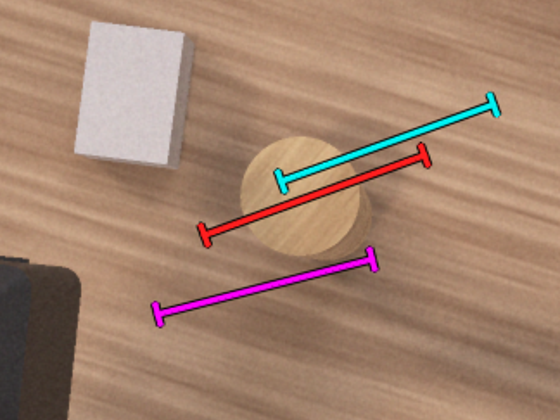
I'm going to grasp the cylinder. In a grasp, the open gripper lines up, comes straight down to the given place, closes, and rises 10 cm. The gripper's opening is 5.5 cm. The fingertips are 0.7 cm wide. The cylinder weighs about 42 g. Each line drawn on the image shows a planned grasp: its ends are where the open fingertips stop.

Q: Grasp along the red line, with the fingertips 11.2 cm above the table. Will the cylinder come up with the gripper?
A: Yes.
